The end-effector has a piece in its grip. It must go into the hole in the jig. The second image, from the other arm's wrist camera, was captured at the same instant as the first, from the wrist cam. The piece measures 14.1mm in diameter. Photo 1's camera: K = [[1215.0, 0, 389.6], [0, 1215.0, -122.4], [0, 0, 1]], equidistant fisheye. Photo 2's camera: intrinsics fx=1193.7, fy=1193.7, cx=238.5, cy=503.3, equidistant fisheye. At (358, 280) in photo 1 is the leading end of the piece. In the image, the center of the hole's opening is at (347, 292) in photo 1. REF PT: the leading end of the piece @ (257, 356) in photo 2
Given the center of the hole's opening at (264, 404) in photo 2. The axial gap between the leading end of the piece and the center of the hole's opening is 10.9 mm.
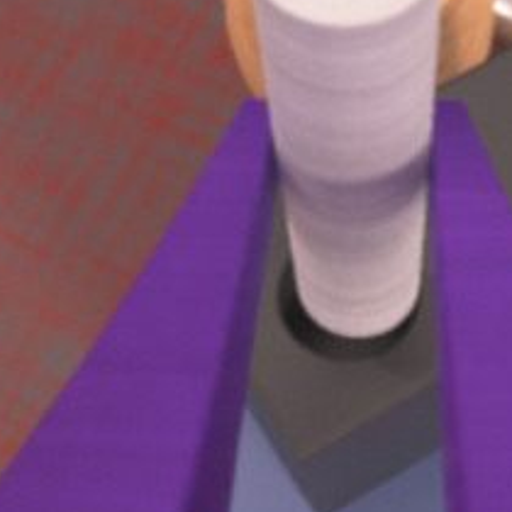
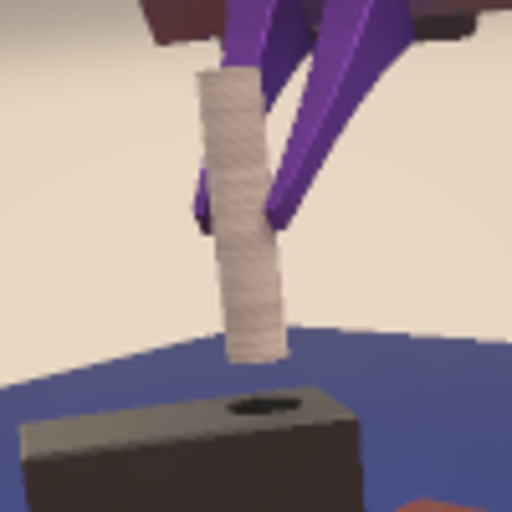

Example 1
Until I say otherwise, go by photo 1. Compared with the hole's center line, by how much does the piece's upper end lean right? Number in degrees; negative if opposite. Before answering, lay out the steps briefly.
Tip at (358, 280)
50 mm back along its center line: (349, 59)
If it were straight, that would be at (344, 73)
The difference has a component of 6.2 px right
At about 12.26 px/mm, that's 6.2 / 12.26 = 0.5 mm
Its upper end leans asin(0.5 / 50) = 1° that way, so its tip points left
=> 1
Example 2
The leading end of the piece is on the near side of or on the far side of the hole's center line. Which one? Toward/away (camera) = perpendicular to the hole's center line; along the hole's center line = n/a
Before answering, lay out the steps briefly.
Photo 1: tip at (358, 280), hole at (347, 292)
Photo 2: tip at (257, 356), hole at (264, 404)
Let g be the gap along the axis, d the offset away from photo 1's camera, and s the offset to the right in photo 1
s ≈ 1.4 mm
In photo 1 it looks 1.3 mm out along the axis: 0.33 g + 0.94 d - 0.01 s = 1.3
In photo 2 it looks 11.2 mm out along the axis: 0.98 g - 0.21 d + 0.06 s = 11.2
Solving: g = 10.8 mm, d = -2.4 mm
=> Near side
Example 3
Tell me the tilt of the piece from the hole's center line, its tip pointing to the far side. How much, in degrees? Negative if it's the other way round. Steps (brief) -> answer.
If it were straight, the piece would be seen about 20° from end-on
It's seen about 21° from end-on
Its upper end leans 21 - 20 = 1° to the far side, so its tip points to the near side
=> -1
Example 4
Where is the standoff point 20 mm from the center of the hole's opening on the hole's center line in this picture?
(341, 234)
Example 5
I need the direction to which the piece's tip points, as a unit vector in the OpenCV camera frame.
[-0.01, 0.64, 0.76]
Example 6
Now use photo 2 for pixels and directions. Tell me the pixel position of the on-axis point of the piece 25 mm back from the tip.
(246, 248)
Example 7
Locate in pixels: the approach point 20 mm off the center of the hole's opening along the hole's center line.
(257, 318)
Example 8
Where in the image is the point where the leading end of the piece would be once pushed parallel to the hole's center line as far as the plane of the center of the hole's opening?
(261, 402)
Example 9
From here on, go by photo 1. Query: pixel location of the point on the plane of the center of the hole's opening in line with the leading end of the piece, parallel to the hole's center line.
(360, 309)
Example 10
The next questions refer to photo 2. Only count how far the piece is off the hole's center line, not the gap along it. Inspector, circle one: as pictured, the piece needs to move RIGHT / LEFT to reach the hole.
Right
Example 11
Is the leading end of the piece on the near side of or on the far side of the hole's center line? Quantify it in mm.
2.7 mm to the far side
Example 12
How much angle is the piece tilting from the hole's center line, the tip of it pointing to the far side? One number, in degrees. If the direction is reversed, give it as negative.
1
